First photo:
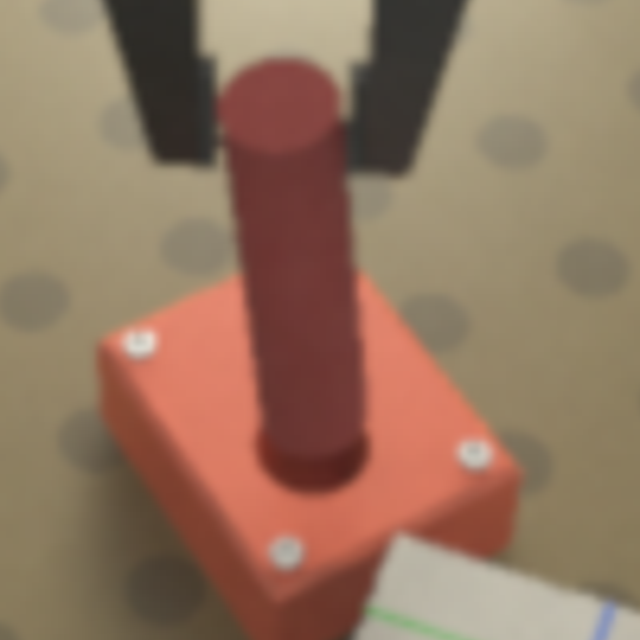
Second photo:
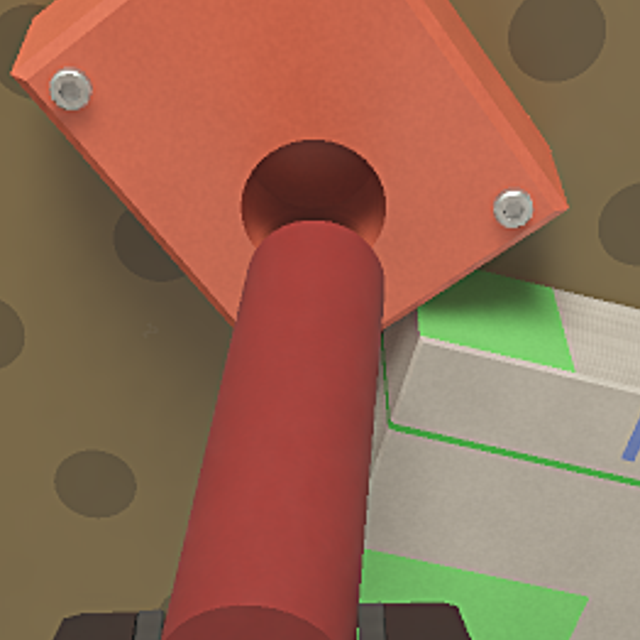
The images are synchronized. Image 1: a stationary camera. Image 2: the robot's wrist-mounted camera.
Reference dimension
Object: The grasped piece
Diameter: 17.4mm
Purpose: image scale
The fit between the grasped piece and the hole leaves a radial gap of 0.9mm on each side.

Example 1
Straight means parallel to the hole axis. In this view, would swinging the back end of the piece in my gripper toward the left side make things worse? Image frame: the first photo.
Yes

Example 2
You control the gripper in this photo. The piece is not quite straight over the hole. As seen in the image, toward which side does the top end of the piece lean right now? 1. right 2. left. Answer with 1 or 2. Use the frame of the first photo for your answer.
2

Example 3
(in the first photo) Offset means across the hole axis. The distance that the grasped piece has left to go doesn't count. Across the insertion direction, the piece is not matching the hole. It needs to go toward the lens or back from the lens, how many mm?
Back from the lens, 3.3 mm.

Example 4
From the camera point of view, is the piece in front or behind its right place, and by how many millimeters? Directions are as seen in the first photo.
In front, 3.3 mm
